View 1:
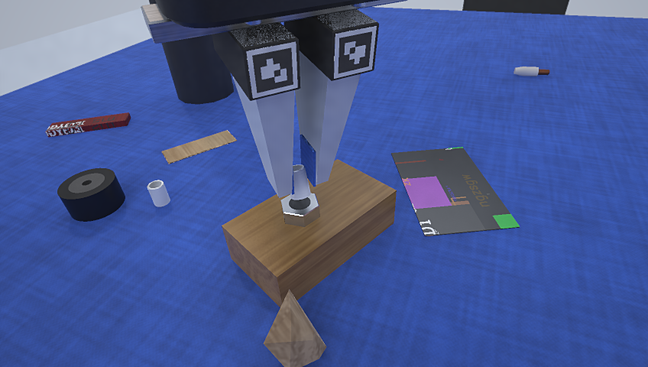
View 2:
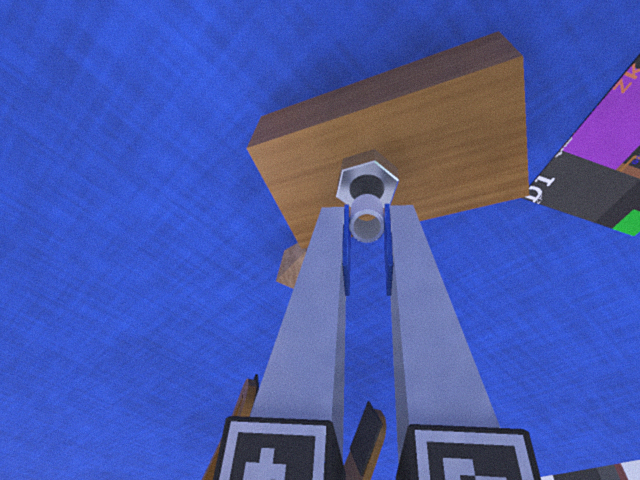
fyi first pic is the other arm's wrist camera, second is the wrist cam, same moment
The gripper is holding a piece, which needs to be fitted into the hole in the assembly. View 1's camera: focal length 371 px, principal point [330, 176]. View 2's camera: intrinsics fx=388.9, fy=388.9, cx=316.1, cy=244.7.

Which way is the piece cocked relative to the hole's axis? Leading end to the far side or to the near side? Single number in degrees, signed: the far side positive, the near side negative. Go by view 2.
17
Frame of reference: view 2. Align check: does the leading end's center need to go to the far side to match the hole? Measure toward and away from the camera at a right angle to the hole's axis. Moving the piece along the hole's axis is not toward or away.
No
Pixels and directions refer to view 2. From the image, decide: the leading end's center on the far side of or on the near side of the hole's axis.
Far side
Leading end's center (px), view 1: [300, 195]
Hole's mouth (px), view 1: [299, 202]
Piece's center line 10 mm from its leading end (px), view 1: [296, 176]
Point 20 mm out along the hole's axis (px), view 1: [295, 169]
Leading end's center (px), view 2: [366, 209]
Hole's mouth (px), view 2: [366, 189]
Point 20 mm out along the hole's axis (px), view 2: [367, 230]
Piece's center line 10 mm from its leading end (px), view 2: [366, 221]
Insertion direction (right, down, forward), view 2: [0.09, -0.67, 0.74]
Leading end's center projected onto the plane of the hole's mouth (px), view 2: [366, 197]
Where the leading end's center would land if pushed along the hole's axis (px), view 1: [302, 205]
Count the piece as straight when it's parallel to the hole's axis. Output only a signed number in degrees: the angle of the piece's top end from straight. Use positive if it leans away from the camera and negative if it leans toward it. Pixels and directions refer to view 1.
16
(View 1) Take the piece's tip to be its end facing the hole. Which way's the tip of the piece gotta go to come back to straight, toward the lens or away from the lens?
Away
